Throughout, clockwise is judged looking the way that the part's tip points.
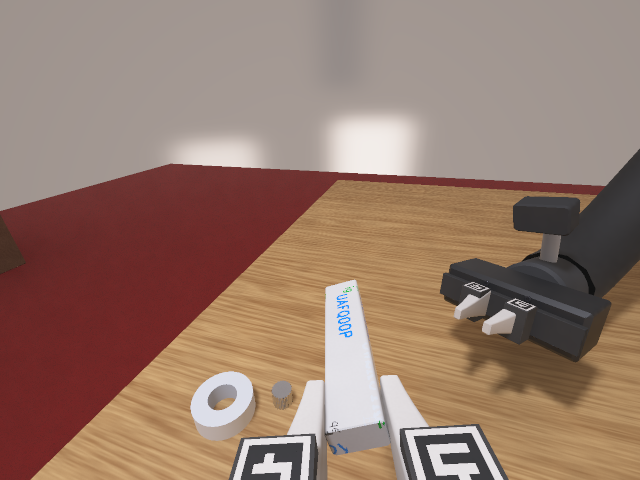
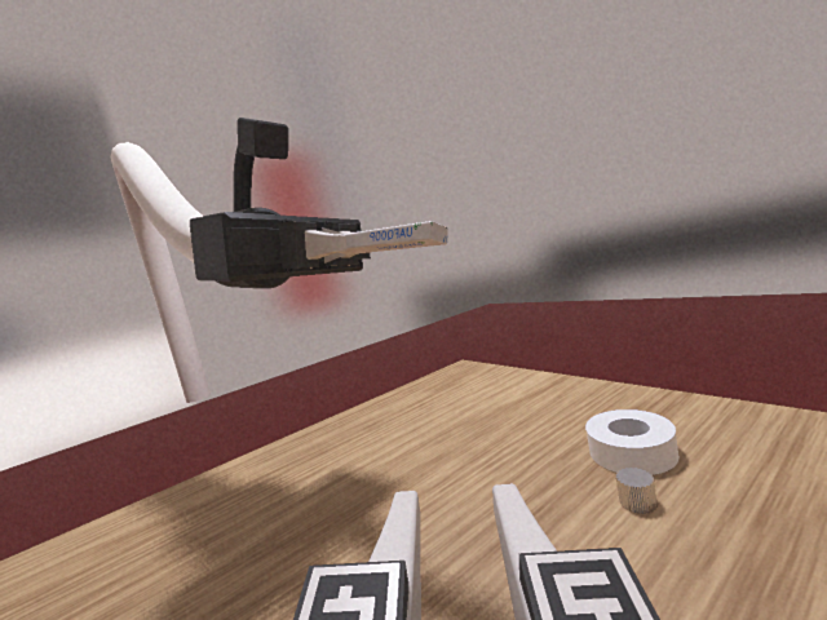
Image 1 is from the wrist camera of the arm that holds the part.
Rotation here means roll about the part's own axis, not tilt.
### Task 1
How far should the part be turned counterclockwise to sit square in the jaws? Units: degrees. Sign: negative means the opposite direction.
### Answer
-11
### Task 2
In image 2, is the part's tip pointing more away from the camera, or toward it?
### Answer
Toward
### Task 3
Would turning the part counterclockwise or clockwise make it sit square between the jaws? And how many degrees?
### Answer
Clockwise, 11°
